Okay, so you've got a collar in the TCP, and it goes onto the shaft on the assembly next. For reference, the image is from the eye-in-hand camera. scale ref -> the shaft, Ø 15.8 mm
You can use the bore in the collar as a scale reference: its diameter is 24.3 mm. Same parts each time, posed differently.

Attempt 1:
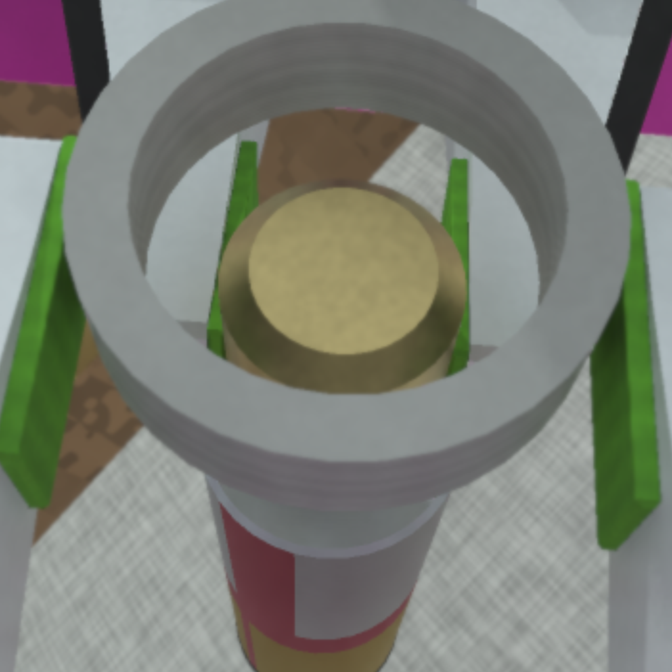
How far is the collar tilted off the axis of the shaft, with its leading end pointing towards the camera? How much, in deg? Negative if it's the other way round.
0.0
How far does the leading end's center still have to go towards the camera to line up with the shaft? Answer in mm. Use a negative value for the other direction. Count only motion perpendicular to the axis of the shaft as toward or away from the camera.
0.0
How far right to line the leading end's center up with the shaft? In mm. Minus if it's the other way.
0.0
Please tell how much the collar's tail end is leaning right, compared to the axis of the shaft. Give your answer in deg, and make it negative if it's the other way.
0.0
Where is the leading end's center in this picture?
(344, 266)
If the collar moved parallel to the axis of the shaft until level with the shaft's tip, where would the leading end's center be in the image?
(344, 267)
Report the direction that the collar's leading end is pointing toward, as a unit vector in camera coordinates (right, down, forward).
[-0.05, 0.48, 0.88]
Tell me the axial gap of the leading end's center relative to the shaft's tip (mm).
0.1 mm

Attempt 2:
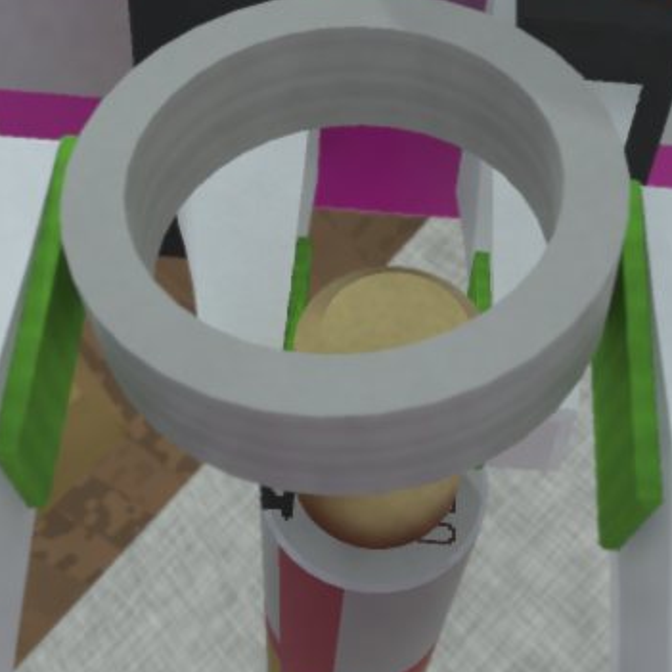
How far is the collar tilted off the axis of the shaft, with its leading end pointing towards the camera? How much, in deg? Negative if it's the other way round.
2.9
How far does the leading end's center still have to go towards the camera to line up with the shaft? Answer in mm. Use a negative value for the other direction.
-5.8
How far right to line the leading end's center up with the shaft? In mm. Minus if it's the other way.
3.7
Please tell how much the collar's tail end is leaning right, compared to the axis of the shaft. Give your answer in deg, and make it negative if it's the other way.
-6.0
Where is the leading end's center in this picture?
(350, 266)
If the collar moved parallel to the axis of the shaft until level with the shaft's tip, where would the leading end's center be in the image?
(339, 397)
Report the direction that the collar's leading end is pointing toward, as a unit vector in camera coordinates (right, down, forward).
[0.04, 0.61, 0.79]
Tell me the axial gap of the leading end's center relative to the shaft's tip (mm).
17.1 mm

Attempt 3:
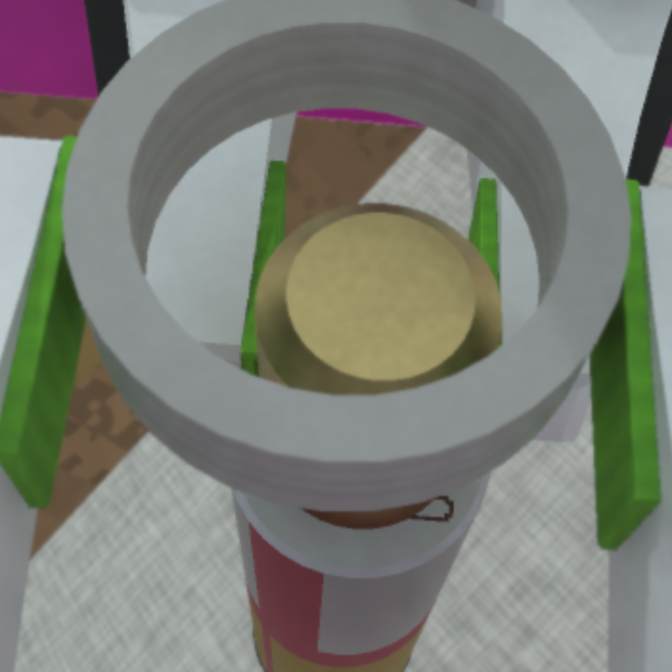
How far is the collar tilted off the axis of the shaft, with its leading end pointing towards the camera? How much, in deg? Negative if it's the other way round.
-0.1
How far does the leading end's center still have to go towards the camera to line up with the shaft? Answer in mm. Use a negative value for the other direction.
1.1
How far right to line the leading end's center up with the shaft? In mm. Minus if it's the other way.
2.5
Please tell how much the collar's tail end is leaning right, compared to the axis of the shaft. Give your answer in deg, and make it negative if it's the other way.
0.0
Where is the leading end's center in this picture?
(344, 266)
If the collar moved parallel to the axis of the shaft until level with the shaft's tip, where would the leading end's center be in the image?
(343, 273)
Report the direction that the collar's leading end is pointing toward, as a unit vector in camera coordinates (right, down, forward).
[-0.05, 0.48, 0.88]
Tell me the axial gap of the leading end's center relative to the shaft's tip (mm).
1.0 mm

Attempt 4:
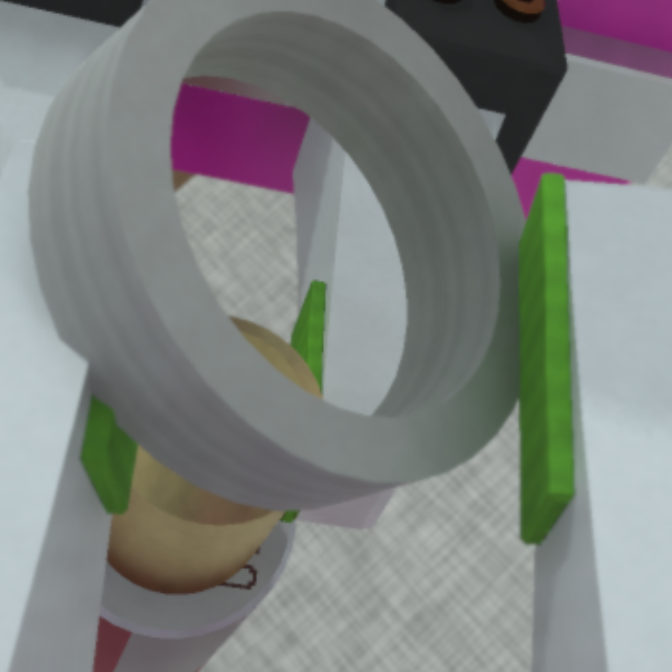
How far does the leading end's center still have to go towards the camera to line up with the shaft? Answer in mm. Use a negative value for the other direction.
4.6
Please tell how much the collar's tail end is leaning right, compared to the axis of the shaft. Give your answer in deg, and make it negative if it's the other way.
25.7
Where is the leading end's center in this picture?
(263, 256)
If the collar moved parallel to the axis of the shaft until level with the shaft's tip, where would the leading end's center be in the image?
(228, 343)
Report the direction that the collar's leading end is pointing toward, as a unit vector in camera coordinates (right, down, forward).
[-0.66, 0.32, 0.68]
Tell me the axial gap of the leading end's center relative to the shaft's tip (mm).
13.3 mm

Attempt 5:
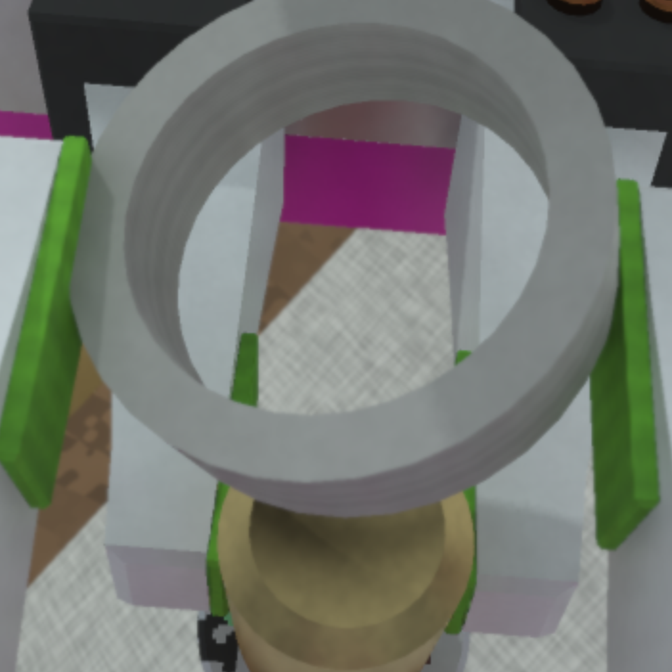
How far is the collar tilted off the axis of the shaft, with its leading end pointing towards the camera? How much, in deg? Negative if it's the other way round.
-5.7
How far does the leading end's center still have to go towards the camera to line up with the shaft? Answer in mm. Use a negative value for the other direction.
14.9
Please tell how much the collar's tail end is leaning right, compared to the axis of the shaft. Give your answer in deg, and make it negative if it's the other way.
-15.2
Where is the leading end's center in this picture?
(362, 266)
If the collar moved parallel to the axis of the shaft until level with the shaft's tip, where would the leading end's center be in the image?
(358, 304)
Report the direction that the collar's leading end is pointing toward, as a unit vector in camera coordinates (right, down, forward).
[0.22, 0.40, 0.89]
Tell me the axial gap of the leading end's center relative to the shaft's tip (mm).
5.2 mm

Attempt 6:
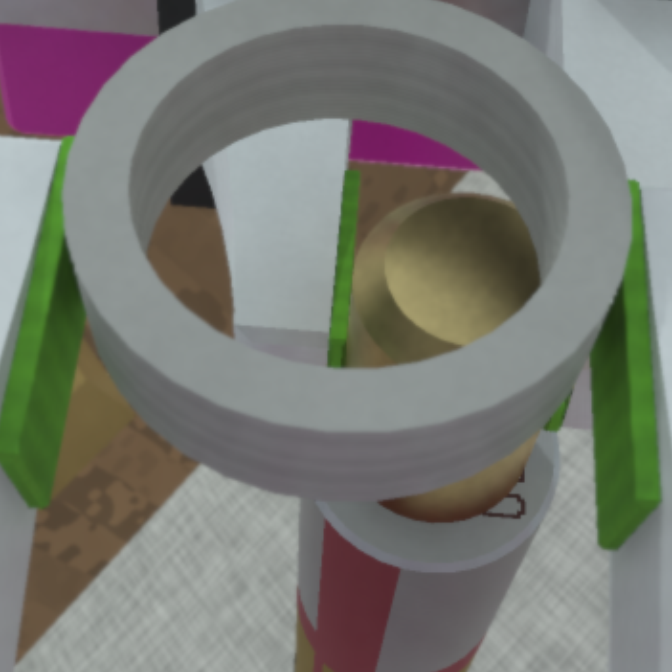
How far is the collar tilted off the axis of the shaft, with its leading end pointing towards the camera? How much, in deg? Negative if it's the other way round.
0.9
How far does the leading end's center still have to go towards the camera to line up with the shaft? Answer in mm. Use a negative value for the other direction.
-3.6
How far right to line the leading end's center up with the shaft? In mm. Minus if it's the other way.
8.2
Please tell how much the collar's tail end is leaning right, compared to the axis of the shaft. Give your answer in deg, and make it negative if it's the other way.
-0.2
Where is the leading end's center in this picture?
(344, 266)
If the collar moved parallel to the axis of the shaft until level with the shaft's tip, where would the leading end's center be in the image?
(342, 294)
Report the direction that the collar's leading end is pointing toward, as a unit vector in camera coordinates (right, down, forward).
[-0.05, 0.57, 0.82]
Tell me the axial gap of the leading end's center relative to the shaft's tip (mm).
3.2 mm

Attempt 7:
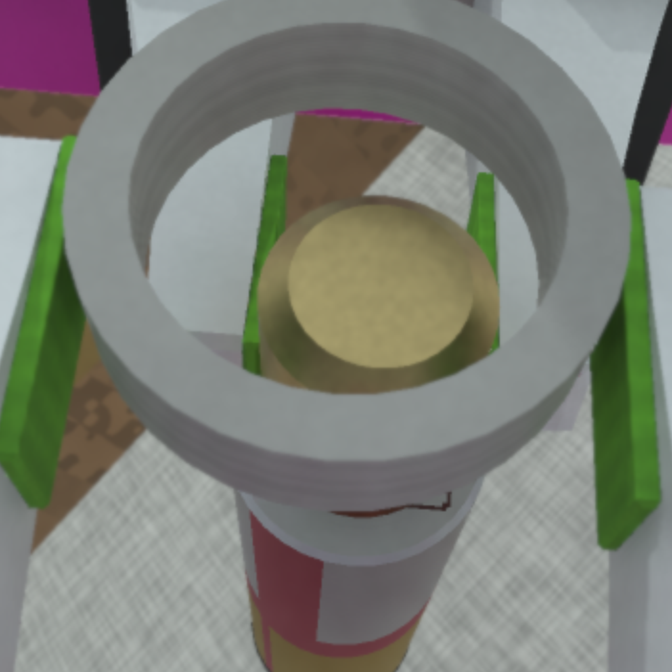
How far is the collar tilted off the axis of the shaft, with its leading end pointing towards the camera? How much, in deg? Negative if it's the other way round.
0.1
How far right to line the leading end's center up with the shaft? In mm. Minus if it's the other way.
2.5
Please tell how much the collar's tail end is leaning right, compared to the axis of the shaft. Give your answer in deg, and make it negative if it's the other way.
0.2
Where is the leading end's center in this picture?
(343, 266)
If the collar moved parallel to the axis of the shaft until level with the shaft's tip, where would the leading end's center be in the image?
(342, 281)
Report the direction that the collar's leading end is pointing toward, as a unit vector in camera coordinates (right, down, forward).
[-0.06, 0.48, 0.88]
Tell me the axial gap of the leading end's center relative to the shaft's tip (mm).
1.9 mm

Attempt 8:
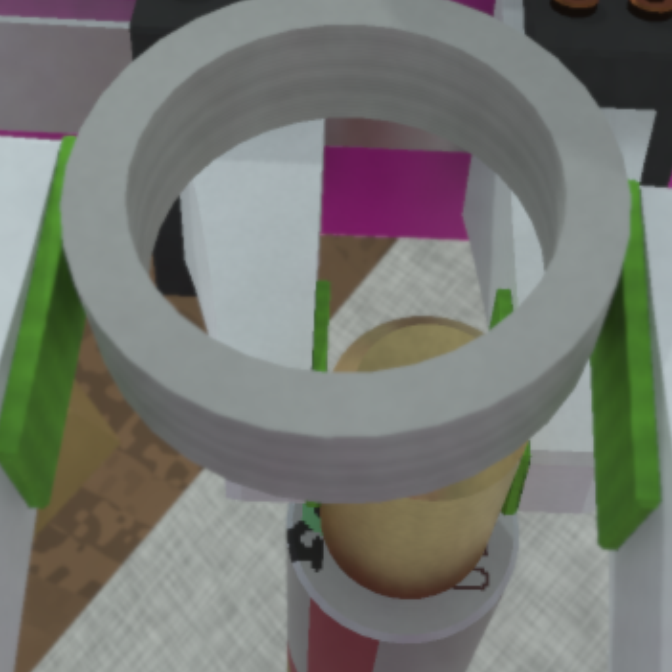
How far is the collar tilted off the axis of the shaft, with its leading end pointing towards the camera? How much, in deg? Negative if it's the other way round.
-0.4
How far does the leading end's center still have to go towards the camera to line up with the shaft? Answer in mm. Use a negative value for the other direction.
-1.7
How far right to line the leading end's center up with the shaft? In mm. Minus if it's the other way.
6.9
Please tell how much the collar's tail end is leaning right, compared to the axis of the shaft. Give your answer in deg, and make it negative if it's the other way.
-2.6
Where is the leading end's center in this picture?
(347, 266)
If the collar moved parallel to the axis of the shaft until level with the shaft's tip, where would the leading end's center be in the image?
(337, 397)
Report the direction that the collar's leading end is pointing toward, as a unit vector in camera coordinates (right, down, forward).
[0.00, 0.55, 0.83]
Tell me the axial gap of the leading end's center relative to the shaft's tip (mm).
17.3 mm
